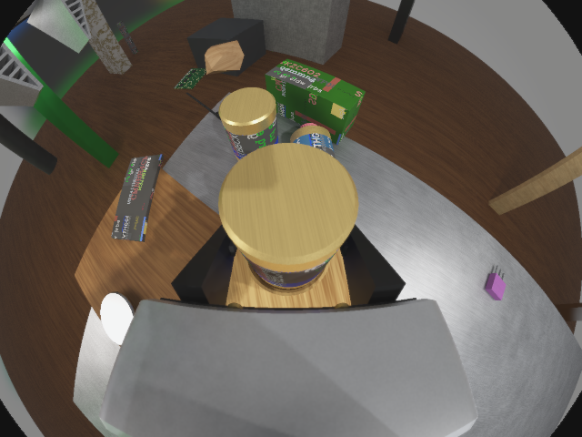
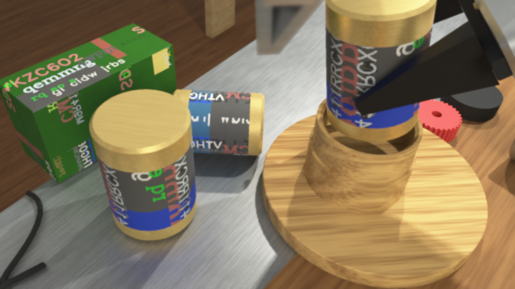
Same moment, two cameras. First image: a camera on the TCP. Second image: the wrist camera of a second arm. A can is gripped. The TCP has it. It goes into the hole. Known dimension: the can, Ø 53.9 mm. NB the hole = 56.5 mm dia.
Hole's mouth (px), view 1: (287, 251)
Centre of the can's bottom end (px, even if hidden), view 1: (288, 251)
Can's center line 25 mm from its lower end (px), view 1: (288, 239)
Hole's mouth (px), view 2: (369, 120)
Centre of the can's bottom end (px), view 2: (371, 114)
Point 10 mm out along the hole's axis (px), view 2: (372, 107)
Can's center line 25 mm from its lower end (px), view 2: (373, 80)
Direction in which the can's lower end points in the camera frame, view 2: [0.11, 0.74, 0.67]
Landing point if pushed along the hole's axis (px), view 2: (369, 119)
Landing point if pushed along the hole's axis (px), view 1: (288, 251)
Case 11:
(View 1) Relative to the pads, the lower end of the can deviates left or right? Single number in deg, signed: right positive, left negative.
0
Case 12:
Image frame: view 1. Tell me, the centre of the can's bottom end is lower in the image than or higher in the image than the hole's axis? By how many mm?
0 mm
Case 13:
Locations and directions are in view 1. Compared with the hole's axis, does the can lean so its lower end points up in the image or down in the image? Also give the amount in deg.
9° down
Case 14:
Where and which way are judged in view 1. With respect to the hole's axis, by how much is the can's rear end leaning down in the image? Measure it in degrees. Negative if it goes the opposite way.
-9
